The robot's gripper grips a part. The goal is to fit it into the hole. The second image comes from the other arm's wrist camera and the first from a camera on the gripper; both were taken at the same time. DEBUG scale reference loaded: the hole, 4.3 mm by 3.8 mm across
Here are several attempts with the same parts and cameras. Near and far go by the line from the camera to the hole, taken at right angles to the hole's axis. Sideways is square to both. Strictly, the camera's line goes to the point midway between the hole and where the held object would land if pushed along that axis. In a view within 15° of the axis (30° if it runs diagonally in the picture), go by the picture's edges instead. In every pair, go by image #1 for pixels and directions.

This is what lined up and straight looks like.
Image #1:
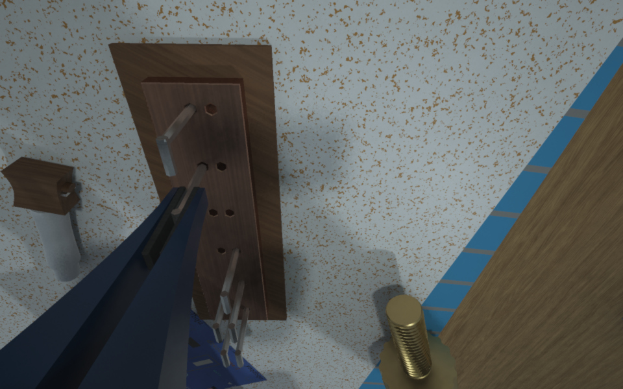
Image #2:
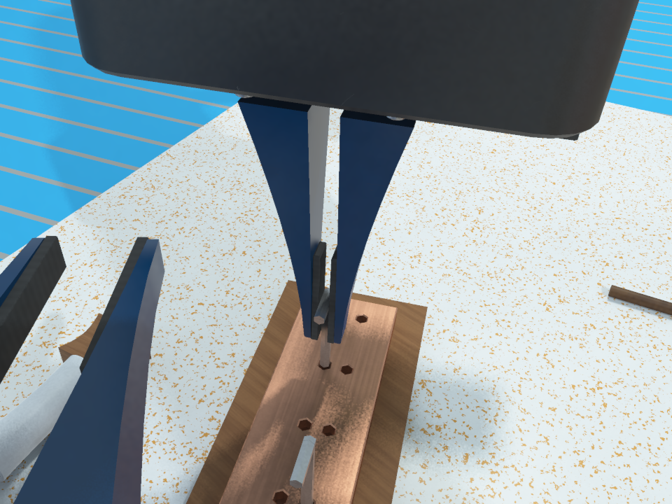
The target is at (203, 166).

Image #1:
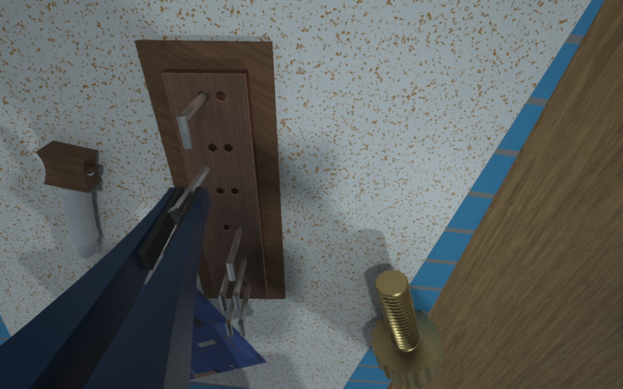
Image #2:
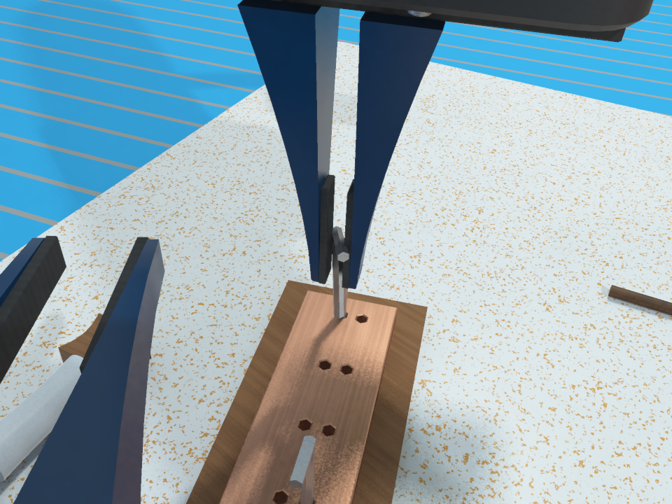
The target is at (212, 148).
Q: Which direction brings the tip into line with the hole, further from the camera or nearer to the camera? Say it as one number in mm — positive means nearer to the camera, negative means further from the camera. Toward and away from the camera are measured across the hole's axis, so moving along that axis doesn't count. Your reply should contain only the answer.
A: -3
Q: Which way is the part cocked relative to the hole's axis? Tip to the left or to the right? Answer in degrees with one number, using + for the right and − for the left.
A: 4
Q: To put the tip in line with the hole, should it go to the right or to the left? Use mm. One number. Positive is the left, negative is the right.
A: 2
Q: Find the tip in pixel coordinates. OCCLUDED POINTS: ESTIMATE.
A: (206, 168)

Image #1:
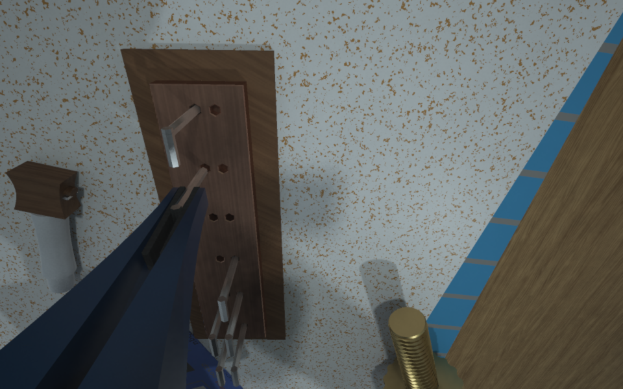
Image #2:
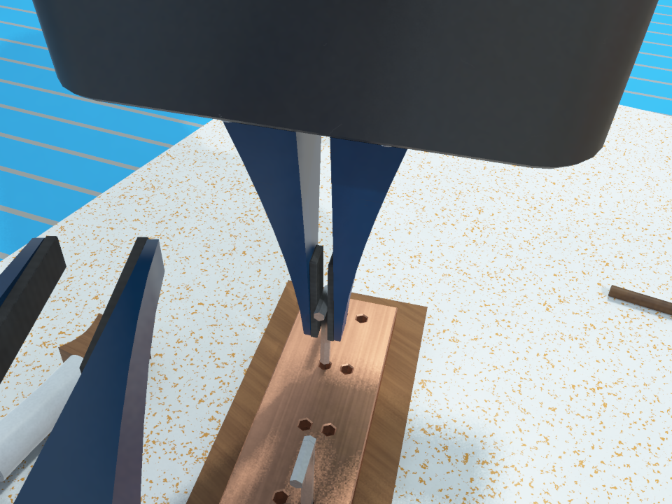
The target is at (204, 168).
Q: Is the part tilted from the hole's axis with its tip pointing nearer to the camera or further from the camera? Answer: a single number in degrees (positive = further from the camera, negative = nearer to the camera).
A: 0
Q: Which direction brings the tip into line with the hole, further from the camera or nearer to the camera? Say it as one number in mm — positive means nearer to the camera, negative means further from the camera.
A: 0
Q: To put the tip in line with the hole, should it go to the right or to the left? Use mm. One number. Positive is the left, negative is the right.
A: 0
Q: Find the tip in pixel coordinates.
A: (203, 170)

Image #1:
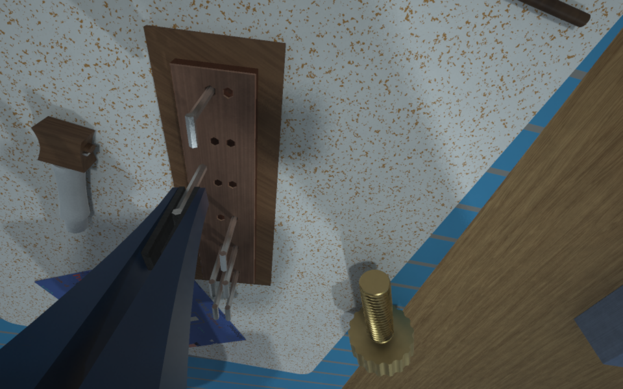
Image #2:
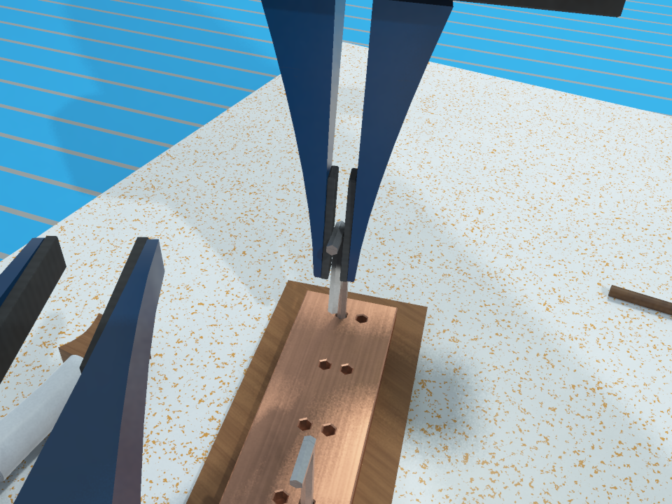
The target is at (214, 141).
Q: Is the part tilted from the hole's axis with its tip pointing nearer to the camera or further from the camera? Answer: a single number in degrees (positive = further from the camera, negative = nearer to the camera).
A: 3
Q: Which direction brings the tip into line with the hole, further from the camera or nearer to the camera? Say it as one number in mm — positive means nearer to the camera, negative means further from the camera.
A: -2
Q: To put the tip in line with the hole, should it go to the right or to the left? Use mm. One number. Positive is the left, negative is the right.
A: 1
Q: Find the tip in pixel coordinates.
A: (203, 167)

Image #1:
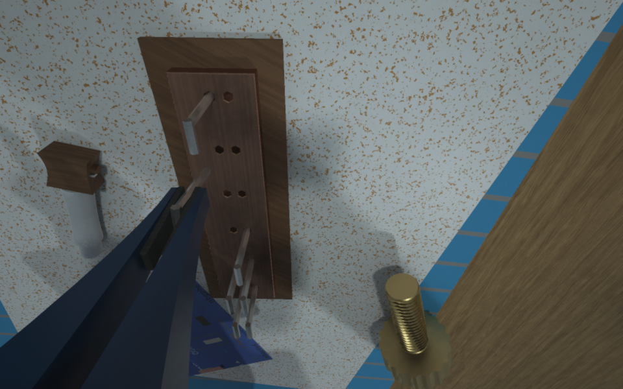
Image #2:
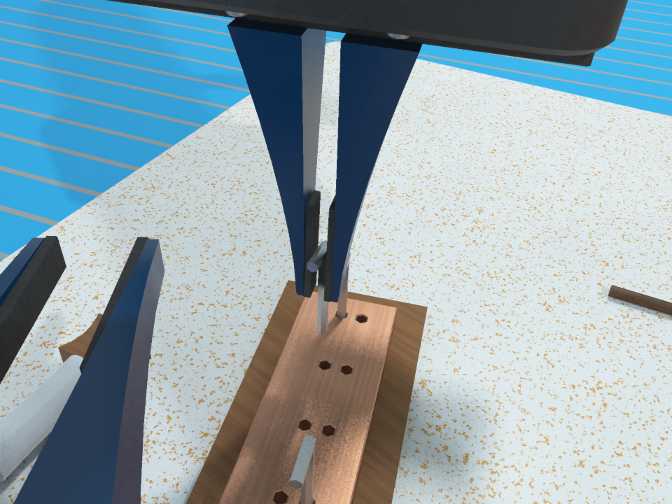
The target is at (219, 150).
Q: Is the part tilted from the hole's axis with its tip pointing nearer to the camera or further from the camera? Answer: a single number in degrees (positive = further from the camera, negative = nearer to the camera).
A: 5
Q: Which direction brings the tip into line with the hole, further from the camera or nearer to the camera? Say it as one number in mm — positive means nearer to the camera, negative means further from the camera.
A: 1
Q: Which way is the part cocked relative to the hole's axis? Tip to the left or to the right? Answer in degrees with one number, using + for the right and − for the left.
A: 5
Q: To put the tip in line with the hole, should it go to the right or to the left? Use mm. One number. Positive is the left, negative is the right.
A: -1
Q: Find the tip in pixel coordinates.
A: (207, 170)

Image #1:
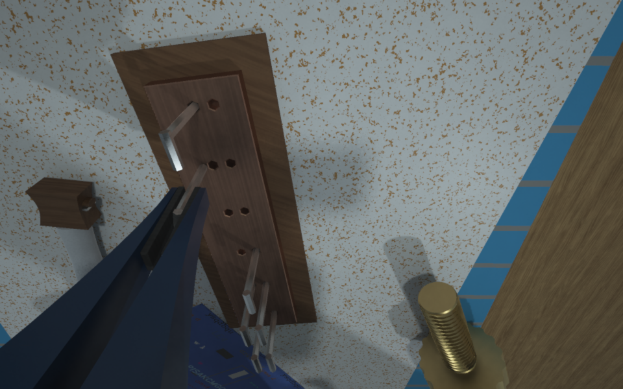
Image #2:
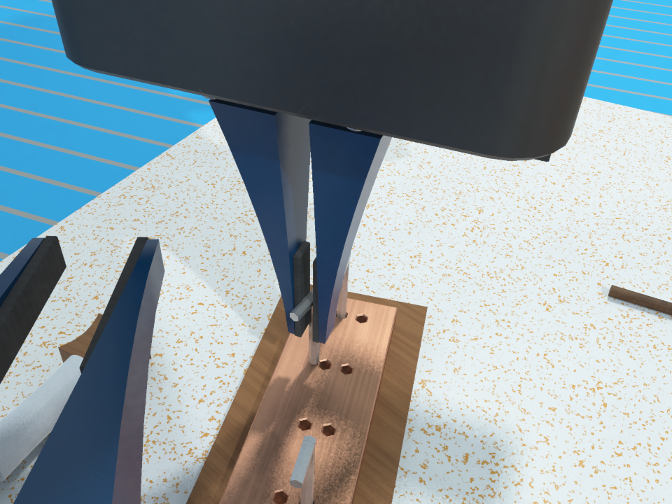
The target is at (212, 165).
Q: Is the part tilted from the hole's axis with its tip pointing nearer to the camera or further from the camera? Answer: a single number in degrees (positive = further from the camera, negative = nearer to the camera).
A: -2
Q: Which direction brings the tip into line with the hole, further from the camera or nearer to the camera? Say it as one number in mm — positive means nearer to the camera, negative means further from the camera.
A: 2
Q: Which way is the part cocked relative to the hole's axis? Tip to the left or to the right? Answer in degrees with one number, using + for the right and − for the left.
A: -1
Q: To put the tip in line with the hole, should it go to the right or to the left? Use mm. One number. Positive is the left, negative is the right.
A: -3
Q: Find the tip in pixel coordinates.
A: (203, 167)
